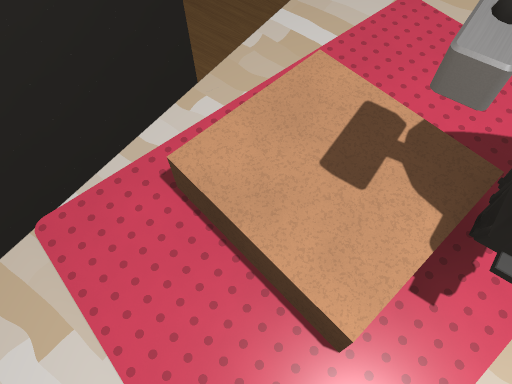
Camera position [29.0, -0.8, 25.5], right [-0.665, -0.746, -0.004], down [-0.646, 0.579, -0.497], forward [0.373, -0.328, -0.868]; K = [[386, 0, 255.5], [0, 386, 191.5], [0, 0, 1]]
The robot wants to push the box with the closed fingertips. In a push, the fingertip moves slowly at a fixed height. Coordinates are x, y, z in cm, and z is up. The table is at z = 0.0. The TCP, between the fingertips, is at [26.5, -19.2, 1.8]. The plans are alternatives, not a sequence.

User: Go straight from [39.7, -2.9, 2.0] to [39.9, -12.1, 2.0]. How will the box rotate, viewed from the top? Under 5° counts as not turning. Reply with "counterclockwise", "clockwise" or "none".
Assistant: clockwise

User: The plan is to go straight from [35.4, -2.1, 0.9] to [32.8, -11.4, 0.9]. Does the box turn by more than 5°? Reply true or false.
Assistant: true

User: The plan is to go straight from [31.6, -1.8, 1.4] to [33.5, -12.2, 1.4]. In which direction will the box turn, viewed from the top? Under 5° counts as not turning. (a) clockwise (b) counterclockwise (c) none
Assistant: b

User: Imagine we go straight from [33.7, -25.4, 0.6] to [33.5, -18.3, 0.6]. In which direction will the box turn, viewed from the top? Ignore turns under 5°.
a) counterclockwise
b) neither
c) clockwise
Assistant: c

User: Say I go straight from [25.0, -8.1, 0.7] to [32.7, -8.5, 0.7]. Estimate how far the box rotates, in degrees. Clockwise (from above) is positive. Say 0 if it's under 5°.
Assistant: 15

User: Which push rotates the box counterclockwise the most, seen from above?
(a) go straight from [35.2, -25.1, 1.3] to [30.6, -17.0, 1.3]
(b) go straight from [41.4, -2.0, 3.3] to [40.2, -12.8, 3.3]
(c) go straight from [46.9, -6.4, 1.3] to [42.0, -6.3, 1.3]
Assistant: (c)
